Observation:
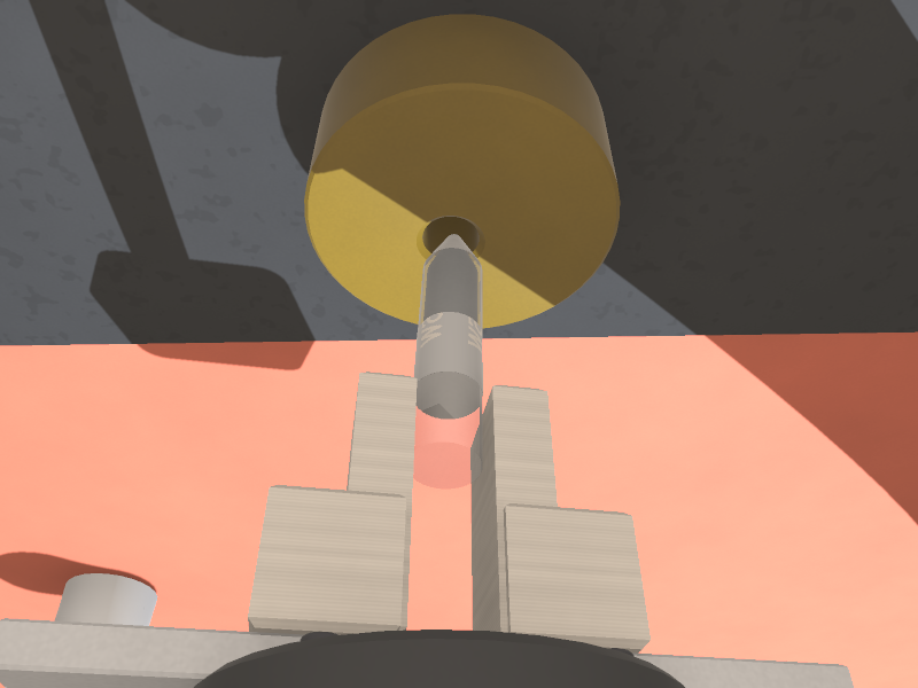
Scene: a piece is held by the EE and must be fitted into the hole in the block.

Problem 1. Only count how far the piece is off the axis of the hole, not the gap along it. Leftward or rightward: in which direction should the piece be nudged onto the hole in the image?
Leftward
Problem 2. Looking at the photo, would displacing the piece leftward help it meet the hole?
Yes
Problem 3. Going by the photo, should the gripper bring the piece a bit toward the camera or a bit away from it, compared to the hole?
A bit away from the camera, 9 mm.
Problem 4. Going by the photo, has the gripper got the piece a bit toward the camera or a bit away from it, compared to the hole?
A bit toward the camera, 9 mm.
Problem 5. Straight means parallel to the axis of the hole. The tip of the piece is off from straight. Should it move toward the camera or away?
toward
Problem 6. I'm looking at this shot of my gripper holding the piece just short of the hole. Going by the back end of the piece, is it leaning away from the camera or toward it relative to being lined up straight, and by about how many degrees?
Toward the camera, 5.2°
